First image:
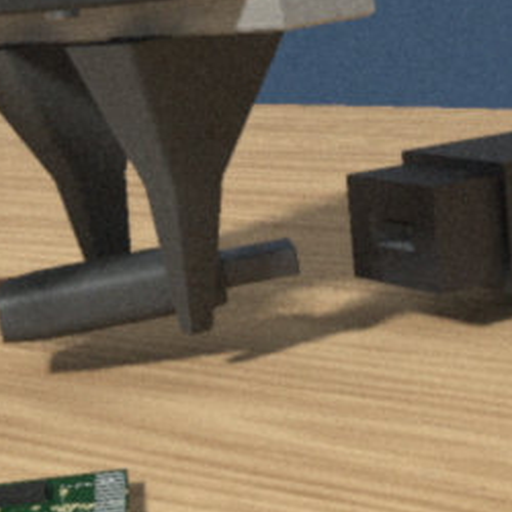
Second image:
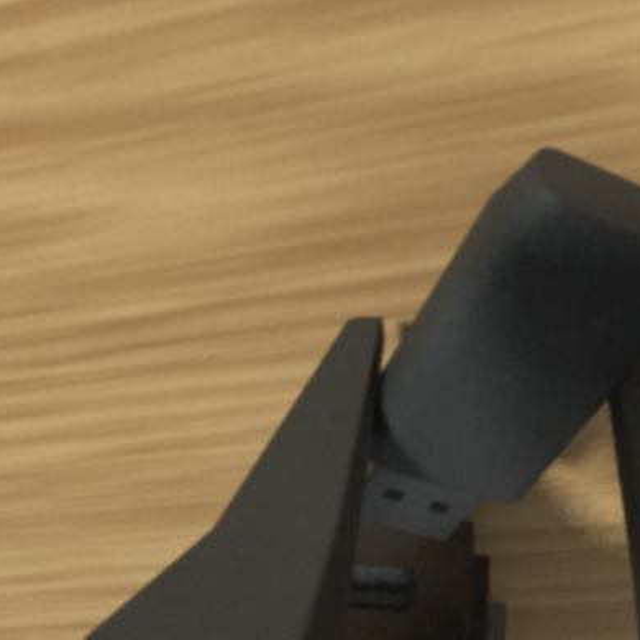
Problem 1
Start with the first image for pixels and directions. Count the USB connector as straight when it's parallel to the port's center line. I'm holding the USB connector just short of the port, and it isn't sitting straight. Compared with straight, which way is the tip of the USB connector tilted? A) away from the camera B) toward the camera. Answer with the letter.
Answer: B
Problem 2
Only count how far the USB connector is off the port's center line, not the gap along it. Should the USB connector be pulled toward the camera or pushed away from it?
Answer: pulled
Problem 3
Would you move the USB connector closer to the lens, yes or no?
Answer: Yes
